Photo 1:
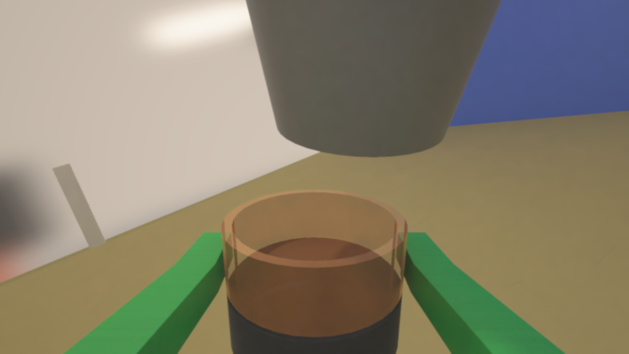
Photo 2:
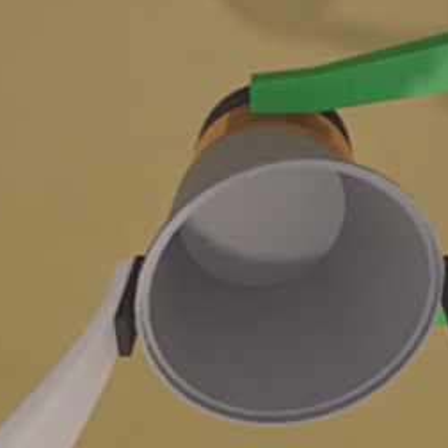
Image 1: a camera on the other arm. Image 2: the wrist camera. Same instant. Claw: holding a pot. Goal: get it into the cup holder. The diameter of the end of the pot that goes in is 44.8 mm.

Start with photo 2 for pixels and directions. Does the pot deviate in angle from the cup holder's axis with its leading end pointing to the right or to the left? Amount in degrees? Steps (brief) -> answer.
Leading end at [262, 212]
30 mm back along its center line: [283, 272]
If it were straight, that would be at [258, 274]
The difference has a component of 24.9 px to the right
At about 4.58 px/mm, that's 24.9 / 4.58 = 5.4 mm
Its back end leans asin(5.4 / 30) = 10° that way, so its leading end points to the left
=> left, 10 deg
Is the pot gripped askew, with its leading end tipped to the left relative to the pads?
yes
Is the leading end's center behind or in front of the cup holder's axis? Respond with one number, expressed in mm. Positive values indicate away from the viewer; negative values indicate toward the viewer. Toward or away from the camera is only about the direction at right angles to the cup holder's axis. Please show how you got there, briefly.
Photo 2: leading end at [262, 212], cup holder at [272, 206]
Photo 1: leading end at [359, 124], cup holder at [314, 218]
Let g be the gap along the axis, d the offset away from photo 2's camera, and s the offset to the right in photo 2
s ≈ -2.6 mm
In photo 2 it looks 1.4 mm out along the axis: 0.45 g + 0.89 d + 0.01 s = 1.4
In photo 1 it looks 25.7 mm out along the axis: 0.92 g + 0.02 d - 0.4 s = 25.7
Solving: g = 27.1 mm, d = -12.1 mm
=> -12.1
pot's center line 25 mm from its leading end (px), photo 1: [366, 24]
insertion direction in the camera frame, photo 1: [0.00, 0.96, 0.29]
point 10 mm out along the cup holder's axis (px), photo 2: [271, 222]
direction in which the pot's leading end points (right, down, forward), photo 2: [-0.18, -0.48, 0.86]
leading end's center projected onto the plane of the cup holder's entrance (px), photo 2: [265, 168]
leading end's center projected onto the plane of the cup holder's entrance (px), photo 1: [355, 216]
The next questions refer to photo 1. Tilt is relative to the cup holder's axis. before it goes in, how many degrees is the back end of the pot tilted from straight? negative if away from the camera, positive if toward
+10°
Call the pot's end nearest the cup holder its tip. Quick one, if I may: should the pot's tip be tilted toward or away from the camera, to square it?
Toward
